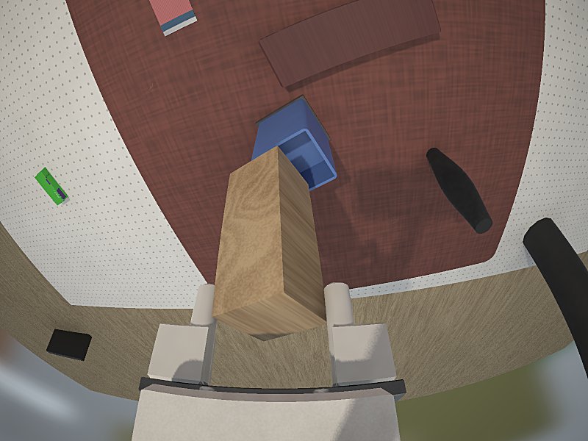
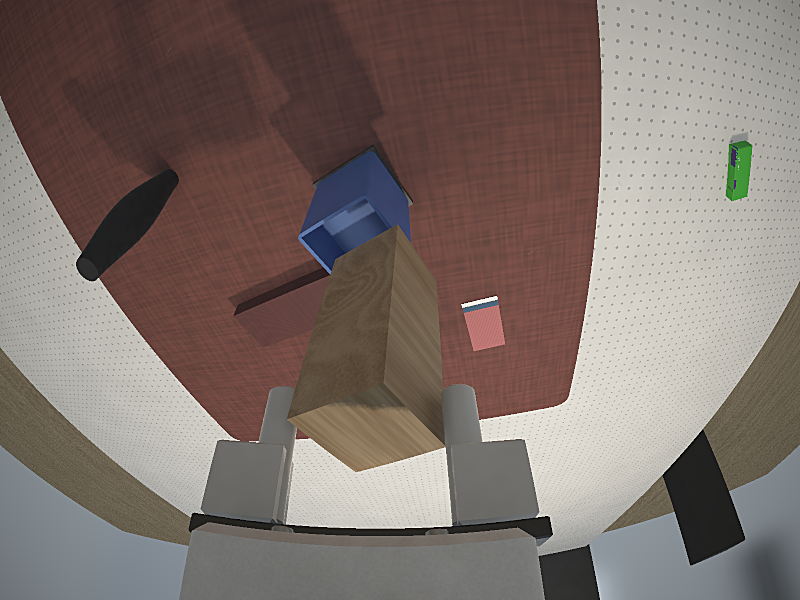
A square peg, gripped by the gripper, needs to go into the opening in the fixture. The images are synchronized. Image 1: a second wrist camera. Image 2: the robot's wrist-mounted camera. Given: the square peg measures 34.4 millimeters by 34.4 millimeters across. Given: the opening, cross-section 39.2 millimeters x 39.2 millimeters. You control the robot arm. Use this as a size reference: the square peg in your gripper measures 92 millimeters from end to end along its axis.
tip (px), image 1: (269, 178)
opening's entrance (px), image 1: (294, 168)
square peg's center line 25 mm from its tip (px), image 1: (269, 207)
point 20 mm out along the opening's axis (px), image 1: (295, 185)
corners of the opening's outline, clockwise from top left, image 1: (253, 160), (305, 130), (334, 176), (285, 200)
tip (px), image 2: (386, 269)
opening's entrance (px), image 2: (355, 246)
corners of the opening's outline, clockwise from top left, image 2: (301, 237), (365, 198), (409, 256), (347, 288)
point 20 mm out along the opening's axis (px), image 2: (352, 271)
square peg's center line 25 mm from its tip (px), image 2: (382, 301)
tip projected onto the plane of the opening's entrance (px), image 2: (386, 250)
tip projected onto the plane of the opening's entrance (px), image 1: (271, 165)

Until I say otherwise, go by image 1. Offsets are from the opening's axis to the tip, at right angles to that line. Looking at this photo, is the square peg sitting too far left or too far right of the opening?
It's sitting too far left.

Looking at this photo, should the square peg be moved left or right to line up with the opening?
It should be moved right.

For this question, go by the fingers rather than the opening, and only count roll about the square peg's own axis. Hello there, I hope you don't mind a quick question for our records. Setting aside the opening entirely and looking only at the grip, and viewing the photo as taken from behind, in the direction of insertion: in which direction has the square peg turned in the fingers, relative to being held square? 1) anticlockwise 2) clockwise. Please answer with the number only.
1

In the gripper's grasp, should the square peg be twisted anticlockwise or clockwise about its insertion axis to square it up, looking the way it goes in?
Clockwise

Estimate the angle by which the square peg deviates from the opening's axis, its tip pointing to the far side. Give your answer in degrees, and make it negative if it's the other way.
-4.9

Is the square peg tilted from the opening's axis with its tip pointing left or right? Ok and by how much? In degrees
left, 3.1 degrees
